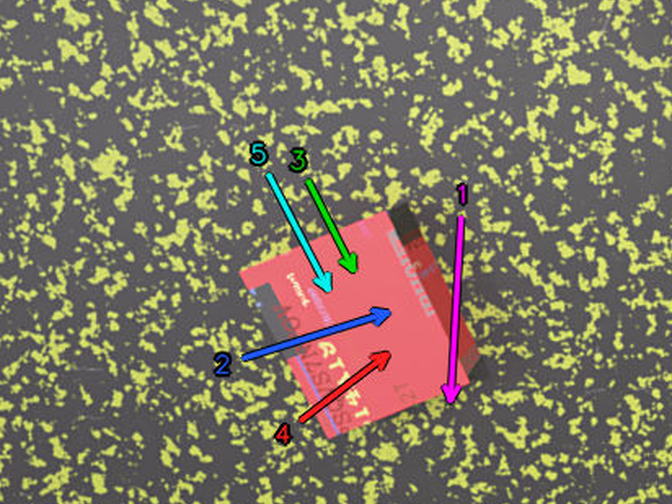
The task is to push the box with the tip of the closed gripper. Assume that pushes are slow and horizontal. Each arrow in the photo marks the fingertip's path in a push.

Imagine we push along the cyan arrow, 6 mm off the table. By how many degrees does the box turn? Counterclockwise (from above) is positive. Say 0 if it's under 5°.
6
